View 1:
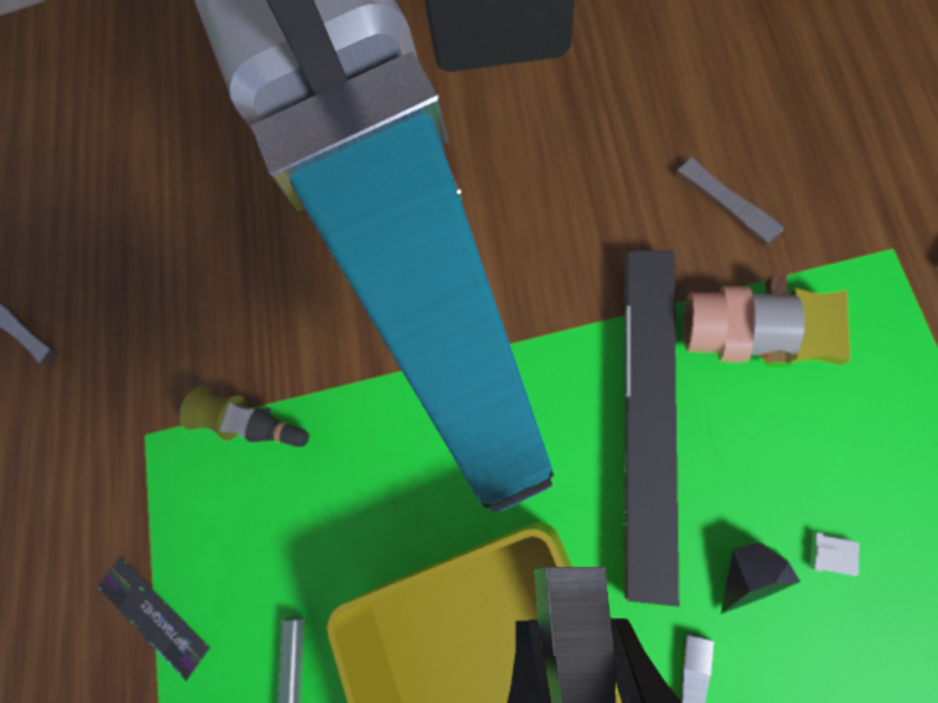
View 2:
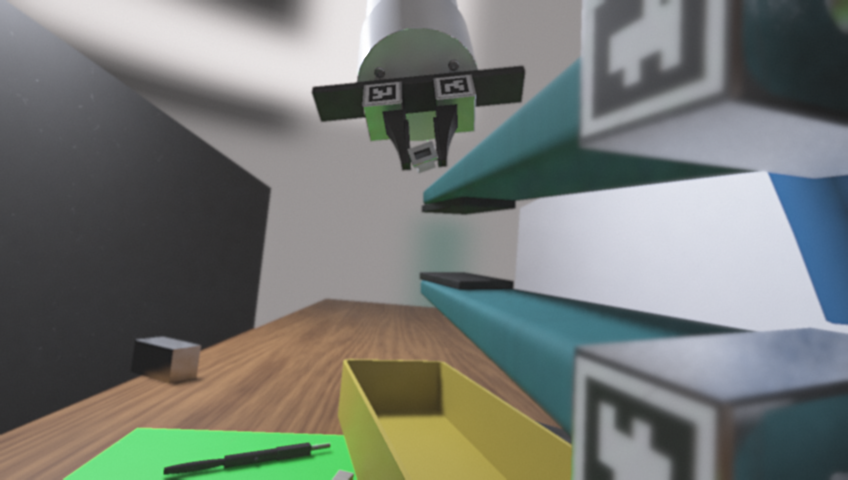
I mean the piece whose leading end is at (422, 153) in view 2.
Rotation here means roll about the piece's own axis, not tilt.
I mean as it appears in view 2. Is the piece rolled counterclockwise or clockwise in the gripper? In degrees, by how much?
14° counterclockwise
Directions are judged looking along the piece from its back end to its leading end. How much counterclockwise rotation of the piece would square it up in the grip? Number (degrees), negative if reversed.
14
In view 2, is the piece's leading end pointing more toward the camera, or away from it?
Toward
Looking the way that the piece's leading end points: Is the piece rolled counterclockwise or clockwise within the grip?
Clockwise
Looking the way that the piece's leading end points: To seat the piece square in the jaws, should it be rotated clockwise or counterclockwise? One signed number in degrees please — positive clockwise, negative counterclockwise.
-14
